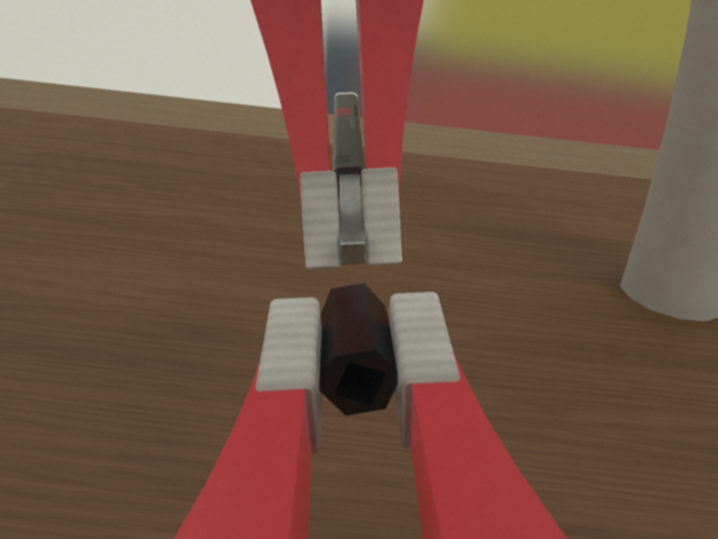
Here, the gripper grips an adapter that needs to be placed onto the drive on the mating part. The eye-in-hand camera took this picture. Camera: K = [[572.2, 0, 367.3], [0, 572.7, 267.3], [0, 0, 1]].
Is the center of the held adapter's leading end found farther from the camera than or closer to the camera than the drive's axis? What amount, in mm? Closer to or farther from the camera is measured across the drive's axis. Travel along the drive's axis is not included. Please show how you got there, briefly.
Leading end at (352,310), drive at (353,254)
Gap along the axis ≈ 26.3 mm
Pushed straight on, it lands at (350,248)
Its miss has a component of 5.5 px closer to the camera
Scale that way ≈ 3.56 px/mm
Offset = 5.5 / 3.56 = 1.5 mm
=> Closer, 1.5 mm

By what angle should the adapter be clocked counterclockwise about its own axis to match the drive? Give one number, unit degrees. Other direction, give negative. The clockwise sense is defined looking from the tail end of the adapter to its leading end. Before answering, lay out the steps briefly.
Across its leading end, its midline runs from (324,302) to (379,319)
Matched to the drive, that would run from (323,312) to (381,309)
So it's rolled about 23° clockwise
=> 23

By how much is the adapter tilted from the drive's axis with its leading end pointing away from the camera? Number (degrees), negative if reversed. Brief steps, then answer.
If it were straight, the adapter would be seen about 35° from end-on
It's seen about 28° from end-on
Its tail end leans 35 - 28 = 7° closer to the camera, so its leading end points farther from the camera
=> 7

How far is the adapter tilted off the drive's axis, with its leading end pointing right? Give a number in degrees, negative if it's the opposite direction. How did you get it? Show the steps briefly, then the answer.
Leading end at (352,310)
20 mm back along its center line: (358,365)
If it were straight, that would be at (354,376)
The difference has a component of 3.9 px right
At about 5.73 px/mm, that's 3.9 / 5.73 = 0.7 mm
Its tail end leans asin(0.7 / 20) = 2° that way, so its leading end points left
=> -2
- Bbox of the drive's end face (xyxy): [339, 242, 366, 265]
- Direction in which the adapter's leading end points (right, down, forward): [-0.08, -0.40, 0.91]
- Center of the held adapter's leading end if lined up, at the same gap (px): (356,316)
